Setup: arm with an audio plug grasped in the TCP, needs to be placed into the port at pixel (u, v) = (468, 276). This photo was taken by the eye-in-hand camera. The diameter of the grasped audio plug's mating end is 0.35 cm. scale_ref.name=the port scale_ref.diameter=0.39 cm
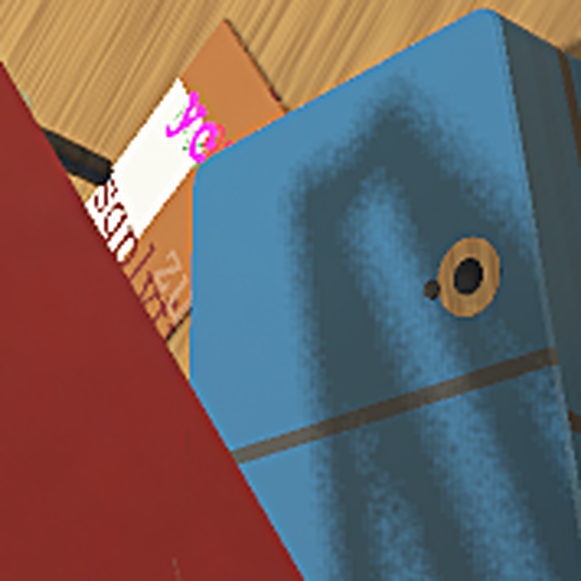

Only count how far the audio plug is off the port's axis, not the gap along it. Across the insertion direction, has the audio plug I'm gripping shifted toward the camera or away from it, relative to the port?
It has shifted away from the camera.
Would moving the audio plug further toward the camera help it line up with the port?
Yes
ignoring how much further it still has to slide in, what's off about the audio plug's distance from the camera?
it's too far
